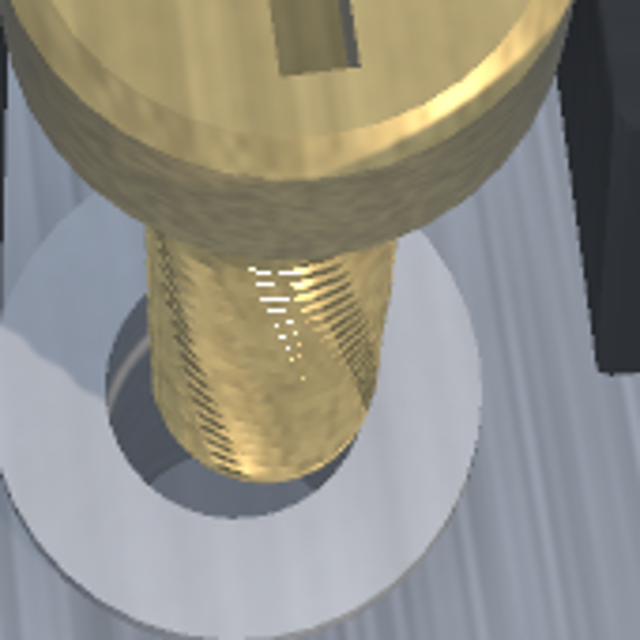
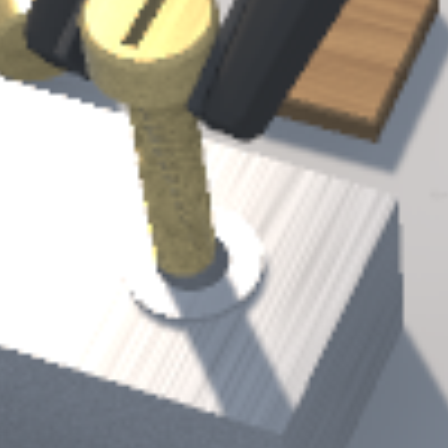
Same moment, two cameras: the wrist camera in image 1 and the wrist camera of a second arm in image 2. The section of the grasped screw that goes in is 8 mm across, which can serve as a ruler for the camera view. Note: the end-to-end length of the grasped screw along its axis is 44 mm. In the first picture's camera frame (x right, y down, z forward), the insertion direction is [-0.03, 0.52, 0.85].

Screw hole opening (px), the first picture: (236, 385)
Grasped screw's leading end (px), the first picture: (264, 373)
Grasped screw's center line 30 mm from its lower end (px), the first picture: (280, 72)
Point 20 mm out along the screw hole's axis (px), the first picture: (244, 202)
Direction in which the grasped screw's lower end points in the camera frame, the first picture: [-0.03, 0.52, 0.85]
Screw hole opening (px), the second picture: (192, 260)
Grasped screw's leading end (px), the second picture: (184, 251)
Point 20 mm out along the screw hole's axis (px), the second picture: (177, 159)
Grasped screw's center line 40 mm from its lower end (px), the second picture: (152, 37)
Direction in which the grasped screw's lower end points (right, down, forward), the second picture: [-0.02, 0.57, 0.82]
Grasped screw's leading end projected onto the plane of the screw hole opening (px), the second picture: (185, 257)
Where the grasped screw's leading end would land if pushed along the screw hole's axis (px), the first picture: (263, 383)
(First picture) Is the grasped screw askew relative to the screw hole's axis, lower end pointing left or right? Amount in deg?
Right, 0.2°
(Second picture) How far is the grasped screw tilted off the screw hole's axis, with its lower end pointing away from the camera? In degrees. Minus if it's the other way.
0.1
